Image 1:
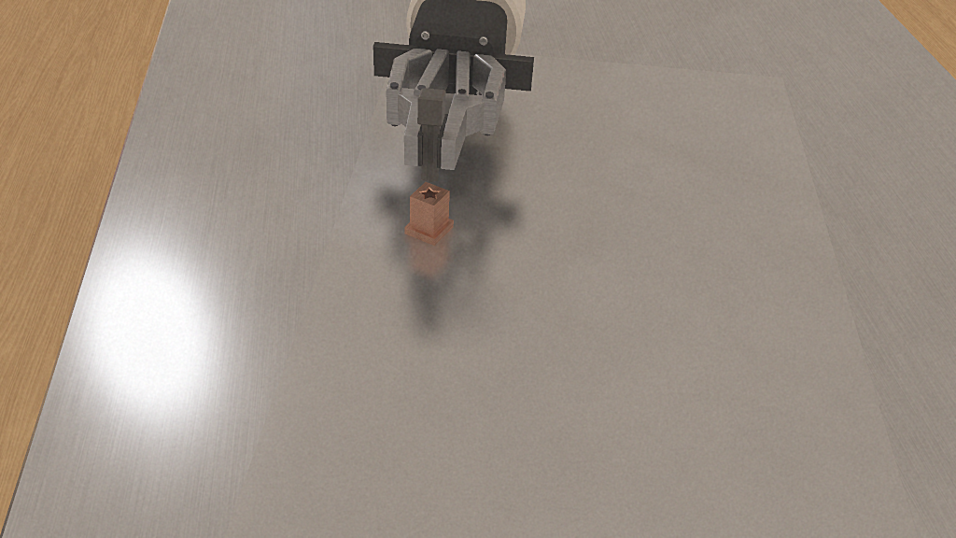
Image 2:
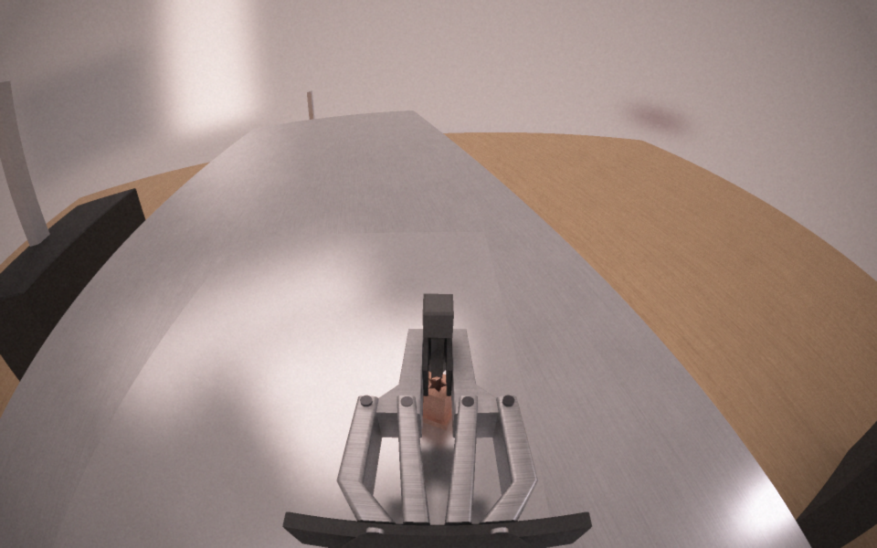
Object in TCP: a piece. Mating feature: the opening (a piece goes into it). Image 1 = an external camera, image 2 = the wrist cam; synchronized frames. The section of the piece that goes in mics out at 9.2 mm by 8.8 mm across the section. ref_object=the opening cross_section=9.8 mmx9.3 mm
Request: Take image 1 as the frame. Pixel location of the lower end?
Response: (430, 179)
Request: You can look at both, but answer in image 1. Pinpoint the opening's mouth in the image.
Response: (429, 193)
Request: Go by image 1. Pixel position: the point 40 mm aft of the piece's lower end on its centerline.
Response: (431, 110)
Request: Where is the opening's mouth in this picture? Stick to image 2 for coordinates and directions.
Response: (437, 384)
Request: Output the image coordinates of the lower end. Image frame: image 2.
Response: (436, 372)
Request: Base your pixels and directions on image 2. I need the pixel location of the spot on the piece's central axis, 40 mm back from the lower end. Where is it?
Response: (437, 318)
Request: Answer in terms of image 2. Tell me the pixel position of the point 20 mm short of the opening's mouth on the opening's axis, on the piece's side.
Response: (437, 357)
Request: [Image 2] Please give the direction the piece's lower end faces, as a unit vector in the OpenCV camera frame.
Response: [-0.01, 0.76, 0.65]
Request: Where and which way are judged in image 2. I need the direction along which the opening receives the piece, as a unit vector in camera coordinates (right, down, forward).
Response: [0.00, 0.83, 0.56]
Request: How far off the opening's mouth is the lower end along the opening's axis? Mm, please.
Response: 9 mm
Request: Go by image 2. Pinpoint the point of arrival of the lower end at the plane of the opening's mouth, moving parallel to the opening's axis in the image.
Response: (436, 384)
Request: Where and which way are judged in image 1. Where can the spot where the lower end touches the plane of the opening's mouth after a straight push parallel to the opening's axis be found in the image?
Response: (430, 193)
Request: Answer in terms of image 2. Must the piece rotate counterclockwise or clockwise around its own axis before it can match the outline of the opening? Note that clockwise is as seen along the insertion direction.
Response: clockwise
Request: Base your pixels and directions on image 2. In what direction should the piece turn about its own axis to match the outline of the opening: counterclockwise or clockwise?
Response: clockwise
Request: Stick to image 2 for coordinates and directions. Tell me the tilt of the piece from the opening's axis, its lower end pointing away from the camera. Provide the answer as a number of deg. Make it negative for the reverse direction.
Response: 6
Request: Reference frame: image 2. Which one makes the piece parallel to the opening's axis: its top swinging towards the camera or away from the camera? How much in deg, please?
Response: away, 6°
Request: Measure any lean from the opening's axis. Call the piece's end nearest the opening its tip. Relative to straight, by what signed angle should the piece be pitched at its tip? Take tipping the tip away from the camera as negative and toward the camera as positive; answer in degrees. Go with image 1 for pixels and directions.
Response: -6°
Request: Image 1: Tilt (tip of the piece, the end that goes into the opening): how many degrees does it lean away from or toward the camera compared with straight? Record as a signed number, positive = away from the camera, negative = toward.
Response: -6°
